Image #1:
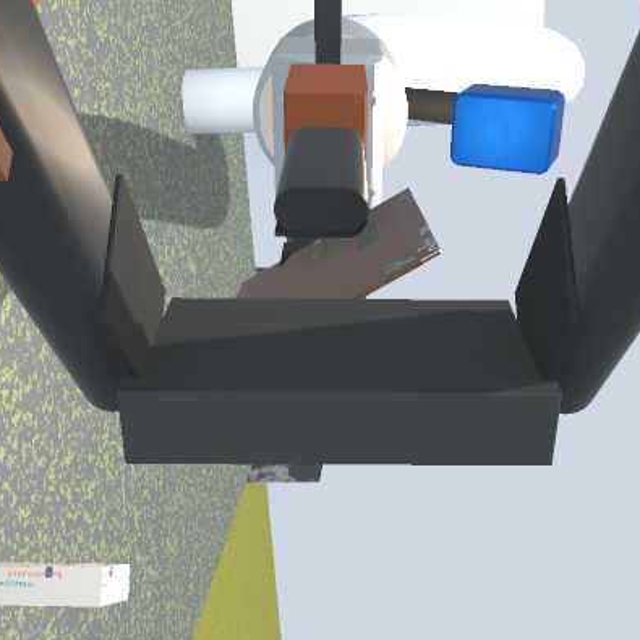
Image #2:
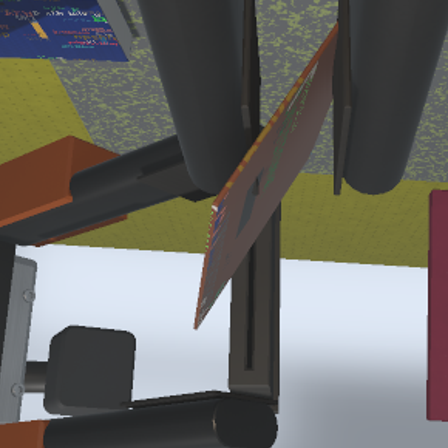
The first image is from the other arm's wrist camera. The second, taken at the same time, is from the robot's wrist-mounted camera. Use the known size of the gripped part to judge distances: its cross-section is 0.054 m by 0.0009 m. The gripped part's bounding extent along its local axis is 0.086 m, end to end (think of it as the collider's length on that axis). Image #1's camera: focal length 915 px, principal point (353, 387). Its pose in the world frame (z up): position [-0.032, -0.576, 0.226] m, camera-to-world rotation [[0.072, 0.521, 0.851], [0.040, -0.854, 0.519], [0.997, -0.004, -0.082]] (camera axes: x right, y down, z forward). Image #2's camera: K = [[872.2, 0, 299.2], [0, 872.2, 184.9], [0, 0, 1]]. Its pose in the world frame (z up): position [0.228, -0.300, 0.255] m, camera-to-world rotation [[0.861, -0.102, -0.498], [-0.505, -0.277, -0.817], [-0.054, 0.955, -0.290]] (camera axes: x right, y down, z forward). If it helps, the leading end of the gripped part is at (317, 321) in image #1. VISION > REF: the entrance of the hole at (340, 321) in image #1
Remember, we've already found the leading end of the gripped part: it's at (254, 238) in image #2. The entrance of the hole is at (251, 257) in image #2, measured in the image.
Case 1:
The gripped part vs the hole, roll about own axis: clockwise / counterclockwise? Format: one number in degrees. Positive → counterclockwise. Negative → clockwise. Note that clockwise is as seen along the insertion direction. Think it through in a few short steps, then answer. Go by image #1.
Across its leading end, its midline runs from (204, 383) to (435, 255)
Matched to the hole, that would run from (183, 320) to (450, 321)
So it's rolled about 30° clockwise
Final answer: -30
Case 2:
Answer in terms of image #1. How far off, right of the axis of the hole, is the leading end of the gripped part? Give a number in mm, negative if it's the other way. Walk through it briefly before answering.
Leading end at (317, 321), hole at (340, 321)
Gap along the axis ≈ 2.1 mm
Pushed straight in, it lands at (317, 325)
Its miss has a component of 23.2 px left
Scale that way ≈ 5.27 px/mm
Offset = 23.2 / 5.27 = 4.4 mm
Final answer: -4.4
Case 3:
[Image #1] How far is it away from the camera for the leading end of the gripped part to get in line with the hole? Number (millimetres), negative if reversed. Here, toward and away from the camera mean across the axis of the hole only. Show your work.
Image #1: leading end at (317, 321), hole at (340, 321)
Image #2: leading end at (254, 238), hole at (251, 257)
Let g be the gap along the axis, d the offset away from image #1's camera, and s the offset to the right in image #1
s ≈ -4.4 mm
In image #1 it looks 0.1 mm out along the axis: 0.41 g - 0.91 d - 0.03 s = 0.1
In image #2 it looks 1.5 mm across the axis (right is positive): 0.99 d - 0.14 s = 1.5
Solving: g = 1.9 mm, d = 0.9 mm
Final answer: -0.9
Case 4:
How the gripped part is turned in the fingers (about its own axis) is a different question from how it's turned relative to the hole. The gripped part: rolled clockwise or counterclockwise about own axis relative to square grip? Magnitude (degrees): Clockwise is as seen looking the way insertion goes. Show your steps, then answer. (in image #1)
Across its leading end, its midline runs from (204, 383) to (435, 255)
Square in the fingers, that would run from (183, 320) to (450, 321)
So it's rolled about 30° clockwise
Final answer: clockwise, 30 degrees
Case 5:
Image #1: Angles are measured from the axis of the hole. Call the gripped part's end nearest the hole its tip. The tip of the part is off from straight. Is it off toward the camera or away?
toward
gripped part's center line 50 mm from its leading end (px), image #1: (322, 264)
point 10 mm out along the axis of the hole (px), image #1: (340, 301)
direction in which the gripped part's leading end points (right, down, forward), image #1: [0.01, 0.34, -0.94]
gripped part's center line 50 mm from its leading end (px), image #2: (279, 158)
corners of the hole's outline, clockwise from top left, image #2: (251, 160), (256, 160), (251, 363), (246, 363)
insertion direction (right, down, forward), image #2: [0.00, 0.37, 0.93]
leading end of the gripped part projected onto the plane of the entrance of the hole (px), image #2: (255, 240)
